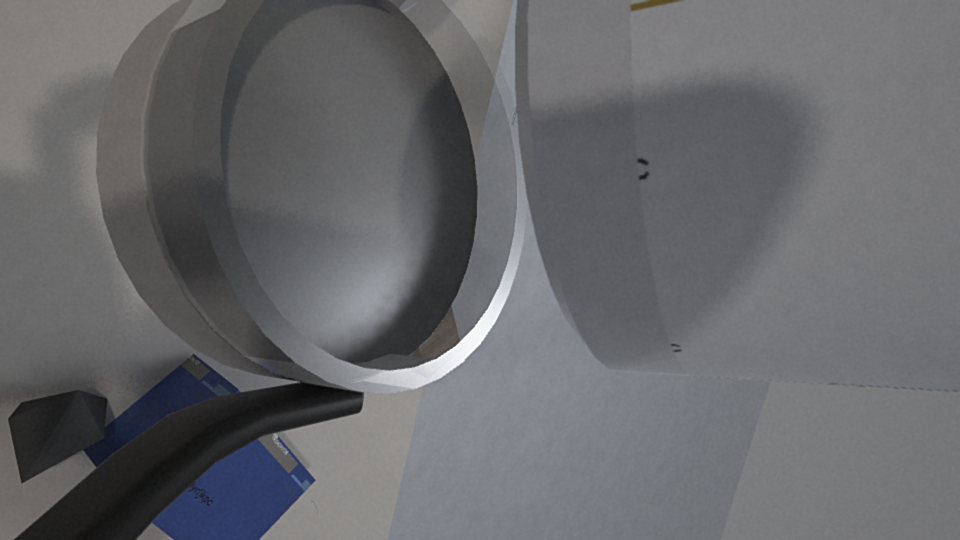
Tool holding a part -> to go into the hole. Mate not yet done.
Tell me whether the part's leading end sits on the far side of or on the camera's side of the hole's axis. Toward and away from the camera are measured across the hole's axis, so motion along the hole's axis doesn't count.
Far side
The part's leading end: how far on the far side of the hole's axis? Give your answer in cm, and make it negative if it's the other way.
0.23
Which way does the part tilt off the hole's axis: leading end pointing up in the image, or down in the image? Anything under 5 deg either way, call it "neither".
neither
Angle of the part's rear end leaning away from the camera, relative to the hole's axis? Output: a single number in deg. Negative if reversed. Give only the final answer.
10
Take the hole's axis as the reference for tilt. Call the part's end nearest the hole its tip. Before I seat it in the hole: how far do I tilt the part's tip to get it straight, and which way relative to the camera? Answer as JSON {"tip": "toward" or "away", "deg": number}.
{"tip": "away", "deg": 10}
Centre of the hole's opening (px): (405, 171)
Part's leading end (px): (607, 129)
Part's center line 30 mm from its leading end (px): (924, 91)
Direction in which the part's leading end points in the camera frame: [-0.88, 0.01, 0.47]
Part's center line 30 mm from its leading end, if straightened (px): (926, 80)
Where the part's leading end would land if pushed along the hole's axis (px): (414, 159)
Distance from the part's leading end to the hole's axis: 0.27 cm
